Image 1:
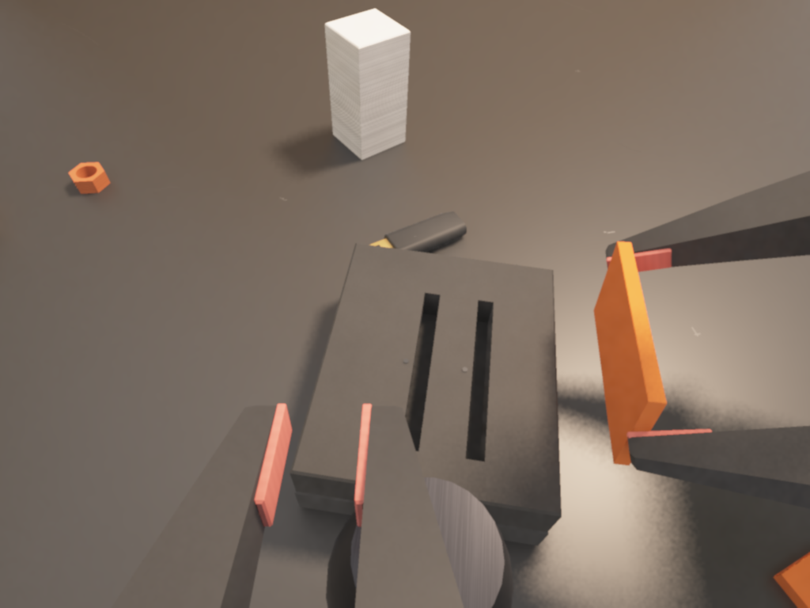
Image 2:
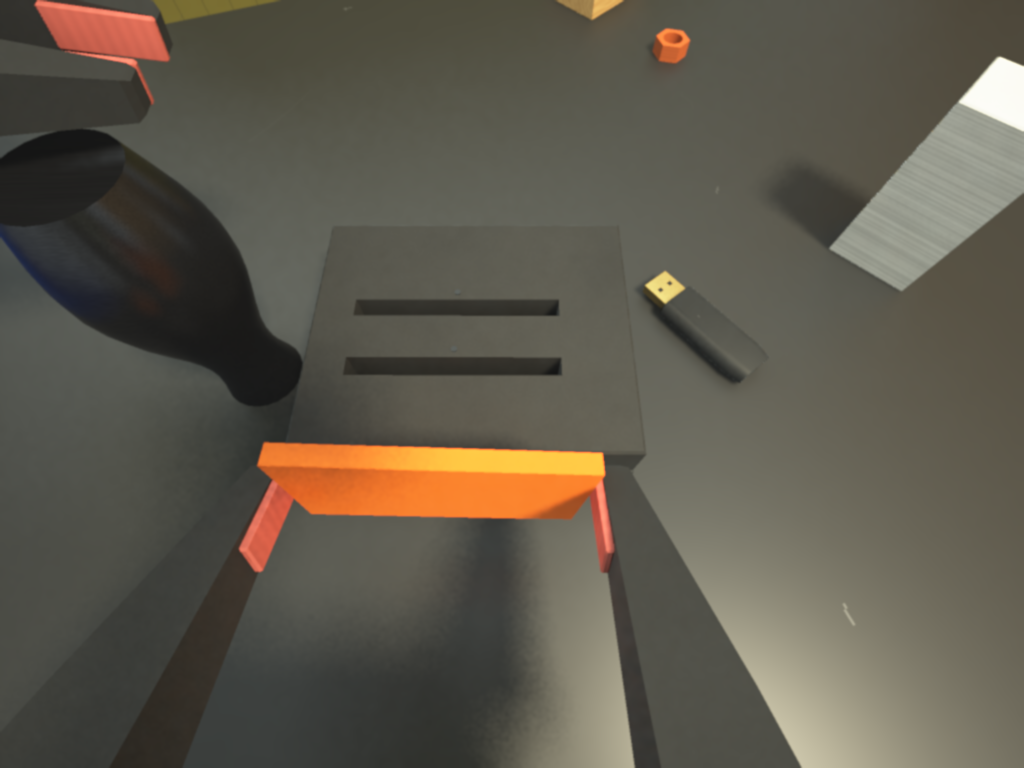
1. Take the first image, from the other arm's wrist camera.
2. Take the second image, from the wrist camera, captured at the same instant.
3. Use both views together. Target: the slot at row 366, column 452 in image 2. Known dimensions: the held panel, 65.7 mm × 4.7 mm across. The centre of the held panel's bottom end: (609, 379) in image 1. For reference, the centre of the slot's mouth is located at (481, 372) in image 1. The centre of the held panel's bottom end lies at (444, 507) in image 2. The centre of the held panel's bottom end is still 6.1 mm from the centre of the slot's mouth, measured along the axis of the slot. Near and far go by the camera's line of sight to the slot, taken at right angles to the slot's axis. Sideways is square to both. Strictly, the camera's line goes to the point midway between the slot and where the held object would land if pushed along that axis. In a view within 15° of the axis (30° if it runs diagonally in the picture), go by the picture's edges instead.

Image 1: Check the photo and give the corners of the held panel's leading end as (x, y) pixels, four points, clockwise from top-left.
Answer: (593, 310), (605, 311), (629, 466), (613, 464)
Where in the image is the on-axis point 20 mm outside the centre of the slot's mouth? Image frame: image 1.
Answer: (490, 341)
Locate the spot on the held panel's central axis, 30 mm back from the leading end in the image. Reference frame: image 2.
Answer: (437, 467)
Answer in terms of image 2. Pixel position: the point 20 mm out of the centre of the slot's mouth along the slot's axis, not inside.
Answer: (444, 332)
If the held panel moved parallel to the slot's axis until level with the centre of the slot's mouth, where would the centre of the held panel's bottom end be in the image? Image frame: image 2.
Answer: (447, 511)
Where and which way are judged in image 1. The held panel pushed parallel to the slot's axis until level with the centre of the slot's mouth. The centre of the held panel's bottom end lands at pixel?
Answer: (603, 387)
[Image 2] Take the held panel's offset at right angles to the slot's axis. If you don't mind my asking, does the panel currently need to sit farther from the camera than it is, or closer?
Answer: farther
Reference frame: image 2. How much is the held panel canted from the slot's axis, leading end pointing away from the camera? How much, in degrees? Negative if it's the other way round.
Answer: -3
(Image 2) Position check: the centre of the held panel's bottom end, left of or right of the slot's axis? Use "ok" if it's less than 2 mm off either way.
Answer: Left
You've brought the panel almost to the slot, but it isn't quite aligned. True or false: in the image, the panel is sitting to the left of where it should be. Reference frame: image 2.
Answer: True
